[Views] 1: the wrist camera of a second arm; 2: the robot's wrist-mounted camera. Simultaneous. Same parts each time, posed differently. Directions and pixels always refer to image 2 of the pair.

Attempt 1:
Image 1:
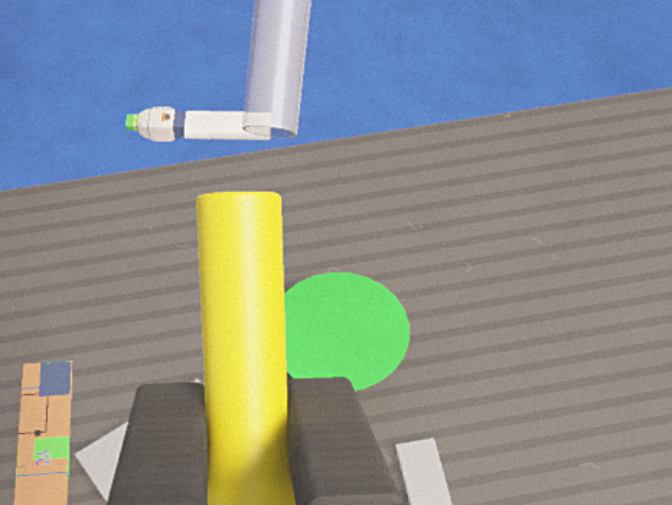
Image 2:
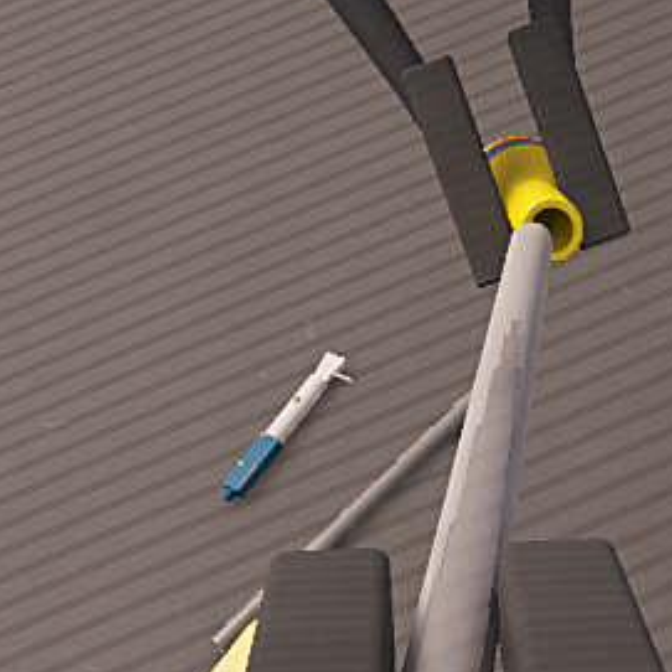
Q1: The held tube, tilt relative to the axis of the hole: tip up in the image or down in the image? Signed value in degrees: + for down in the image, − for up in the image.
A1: -5
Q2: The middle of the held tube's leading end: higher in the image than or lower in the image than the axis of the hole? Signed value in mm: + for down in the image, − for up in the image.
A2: 1.2
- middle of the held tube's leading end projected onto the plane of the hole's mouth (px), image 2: (528, 238)
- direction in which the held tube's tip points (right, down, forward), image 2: [0.04, -0.43, 0.90]

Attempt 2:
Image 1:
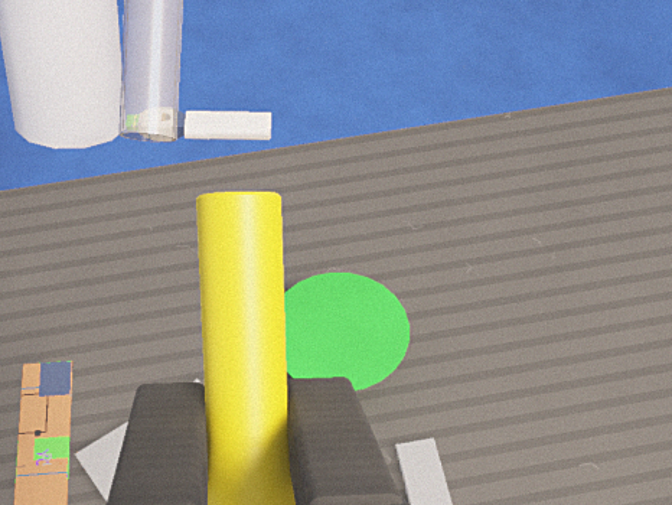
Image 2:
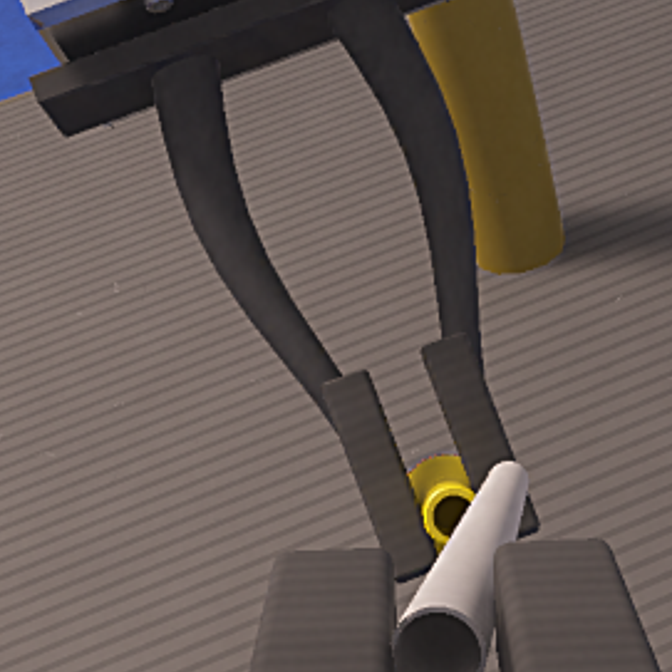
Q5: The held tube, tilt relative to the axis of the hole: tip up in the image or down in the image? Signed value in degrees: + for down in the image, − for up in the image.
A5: -3
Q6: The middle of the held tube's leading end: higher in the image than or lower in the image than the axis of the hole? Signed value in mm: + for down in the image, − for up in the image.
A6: -6.1
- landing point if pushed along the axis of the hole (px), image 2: (506, 480)
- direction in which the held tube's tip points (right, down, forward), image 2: [0.02, -0.17, 0.99]

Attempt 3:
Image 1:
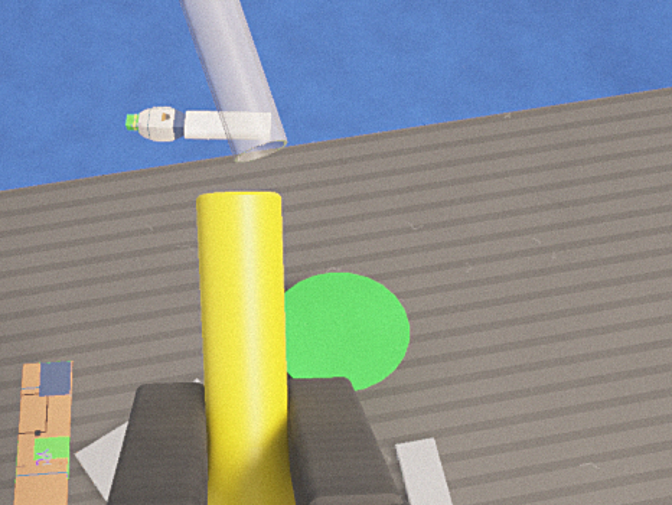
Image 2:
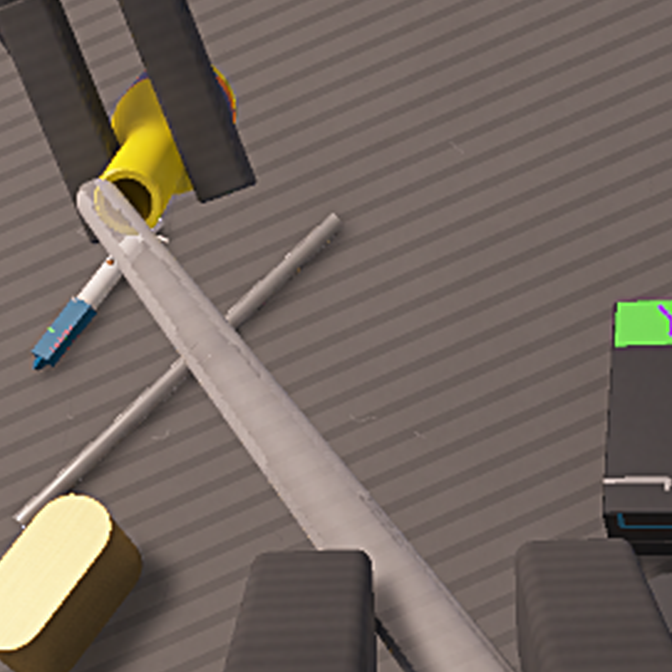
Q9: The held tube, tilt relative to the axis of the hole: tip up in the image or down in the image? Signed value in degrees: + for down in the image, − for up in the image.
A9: -1
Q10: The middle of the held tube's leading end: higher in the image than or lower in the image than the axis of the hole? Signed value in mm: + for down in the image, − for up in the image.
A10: -1.3
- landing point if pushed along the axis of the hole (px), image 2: (104, 194)
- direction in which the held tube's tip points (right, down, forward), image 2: [-0.39, -0.45, 0.80]

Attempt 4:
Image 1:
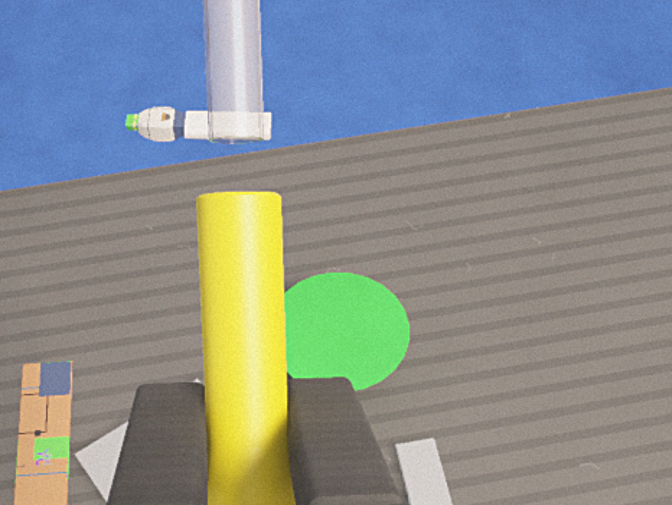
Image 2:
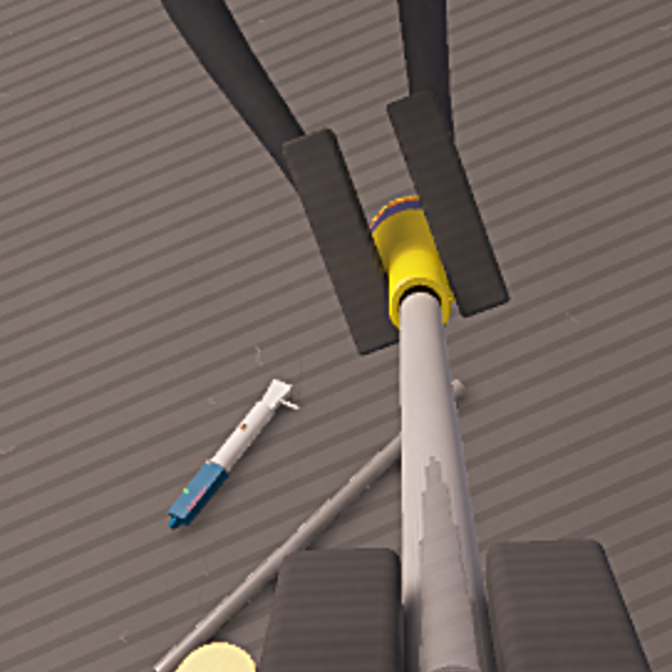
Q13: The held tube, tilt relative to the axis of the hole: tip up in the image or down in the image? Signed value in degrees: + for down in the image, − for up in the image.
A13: 0
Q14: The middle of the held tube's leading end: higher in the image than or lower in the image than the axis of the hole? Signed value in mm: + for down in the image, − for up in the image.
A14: 0.0
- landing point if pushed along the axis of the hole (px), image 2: (420, 307)
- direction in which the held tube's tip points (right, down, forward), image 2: [-0.08, -0.36, 0.93]

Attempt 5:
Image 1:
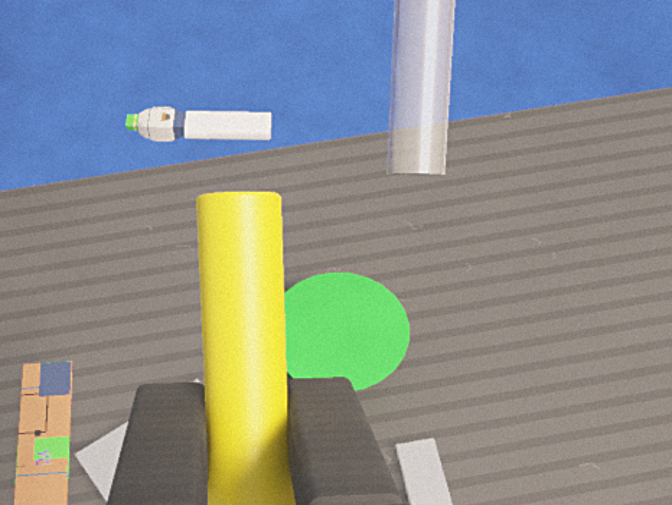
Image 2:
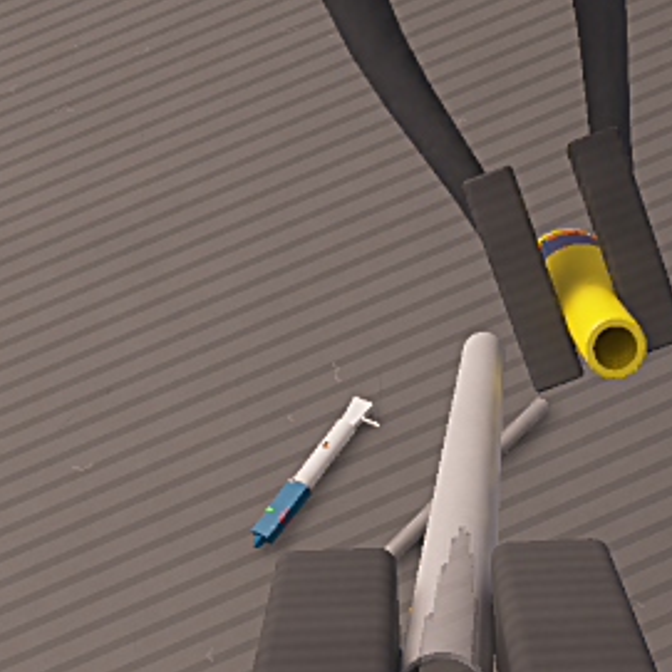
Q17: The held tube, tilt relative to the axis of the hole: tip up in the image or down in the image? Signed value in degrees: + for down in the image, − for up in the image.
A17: 3
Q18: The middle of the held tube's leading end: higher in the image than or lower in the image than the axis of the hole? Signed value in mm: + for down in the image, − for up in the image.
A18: 0.2
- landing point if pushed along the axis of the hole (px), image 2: (483, 351)
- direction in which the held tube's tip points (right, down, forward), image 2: [-0.01, -0.31, 0.95]
